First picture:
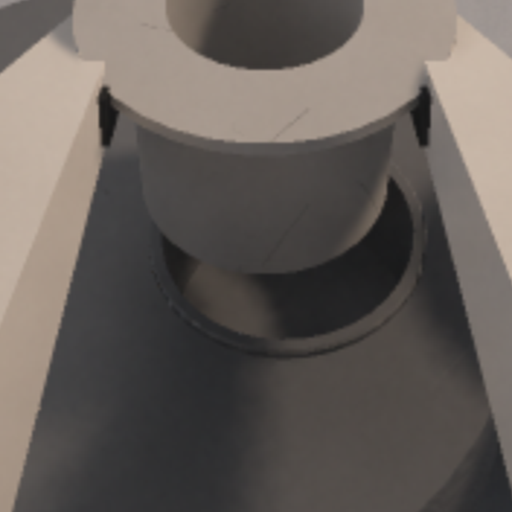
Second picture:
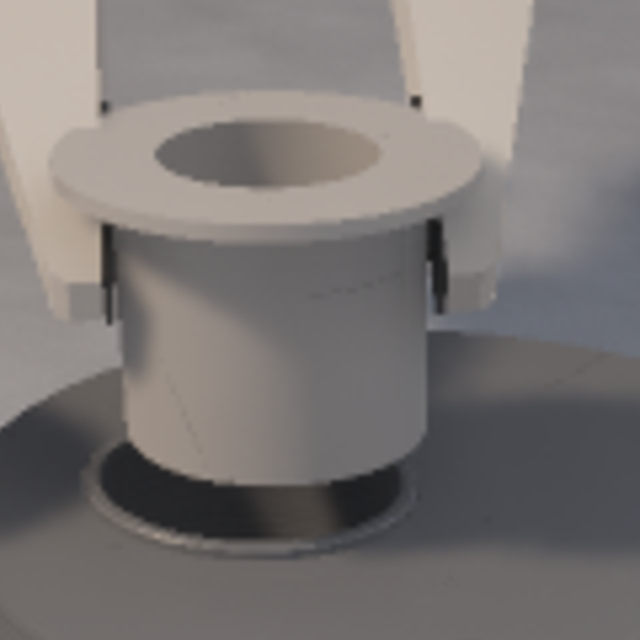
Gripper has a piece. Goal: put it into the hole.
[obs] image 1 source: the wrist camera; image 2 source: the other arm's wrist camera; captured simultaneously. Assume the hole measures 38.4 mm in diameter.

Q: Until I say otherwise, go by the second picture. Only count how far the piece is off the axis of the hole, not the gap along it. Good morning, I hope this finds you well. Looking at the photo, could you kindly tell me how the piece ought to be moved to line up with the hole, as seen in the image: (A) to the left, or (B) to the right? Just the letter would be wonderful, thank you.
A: A

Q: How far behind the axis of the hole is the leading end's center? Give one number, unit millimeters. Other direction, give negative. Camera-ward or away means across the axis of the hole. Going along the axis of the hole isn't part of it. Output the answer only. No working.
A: -3.5

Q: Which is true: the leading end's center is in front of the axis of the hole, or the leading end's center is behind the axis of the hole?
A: In front

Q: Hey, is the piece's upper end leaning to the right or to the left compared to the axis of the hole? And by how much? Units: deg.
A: Left, 2.6°

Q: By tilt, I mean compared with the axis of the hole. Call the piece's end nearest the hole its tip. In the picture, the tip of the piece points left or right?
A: right
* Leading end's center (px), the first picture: x=264, y=171
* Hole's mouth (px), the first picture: x=287, y=227
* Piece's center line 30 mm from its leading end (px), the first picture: x=264, y=20
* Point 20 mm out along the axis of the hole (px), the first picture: x=282, y=139
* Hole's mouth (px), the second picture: x=251, y=475
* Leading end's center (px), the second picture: x=277, y=422
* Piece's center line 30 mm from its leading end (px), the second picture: x=269, y=179
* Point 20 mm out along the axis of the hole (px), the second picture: x=252, y=323
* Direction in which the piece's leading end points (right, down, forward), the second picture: [-0.02, 0.82, 0.57]
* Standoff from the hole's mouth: 8.8 mm
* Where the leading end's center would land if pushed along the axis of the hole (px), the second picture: x=276, y=487
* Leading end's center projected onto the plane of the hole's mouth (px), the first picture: x=267, y=208
